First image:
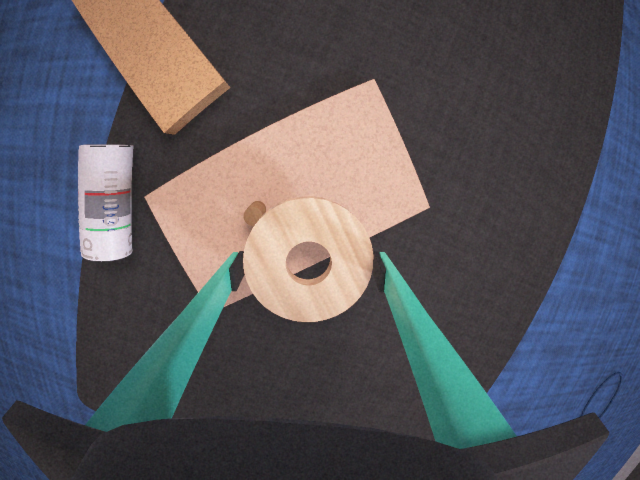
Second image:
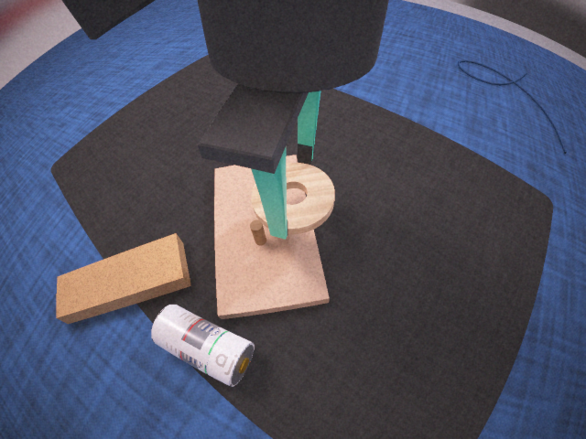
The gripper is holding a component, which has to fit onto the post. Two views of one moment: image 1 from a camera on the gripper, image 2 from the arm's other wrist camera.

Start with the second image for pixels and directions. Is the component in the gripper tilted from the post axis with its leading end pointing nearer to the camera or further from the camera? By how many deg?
0°
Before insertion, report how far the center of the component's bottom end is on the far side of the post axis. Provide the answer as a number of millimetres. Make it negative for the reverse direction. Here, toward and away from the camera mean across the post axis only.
10.6
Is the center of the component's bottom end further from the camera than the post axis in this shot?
Yes
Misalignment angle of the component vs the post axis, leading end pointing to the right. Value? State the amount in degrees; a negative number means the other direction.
0
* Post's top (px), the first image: [252, 216]
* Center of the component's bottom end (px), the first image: [308, 258]
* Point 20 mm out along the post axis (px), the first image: [245, 227]
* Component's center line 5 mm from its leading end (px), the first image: [308, 262]
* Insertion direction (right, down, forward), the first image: [-0.08, -0.25, 0.97]
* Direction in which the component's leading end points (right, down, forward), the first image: [-0.07, -0.25, 0.97]
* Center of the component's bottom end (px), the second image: [293, 199]
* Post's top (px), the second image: [256, 225]
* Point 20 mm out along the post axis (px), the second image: [249, 204]
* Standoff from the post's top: 3.0 mm
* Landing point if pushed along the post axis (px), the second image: [293, 202]
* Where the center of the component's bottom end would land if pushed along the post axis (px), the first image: [307, 256]
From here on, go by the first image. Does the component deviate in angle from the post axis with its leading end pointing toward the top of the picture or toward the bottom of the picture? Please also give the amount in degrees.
0°
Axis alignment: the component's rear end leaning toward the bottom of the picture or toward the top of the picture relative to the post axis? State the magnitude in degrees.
0°
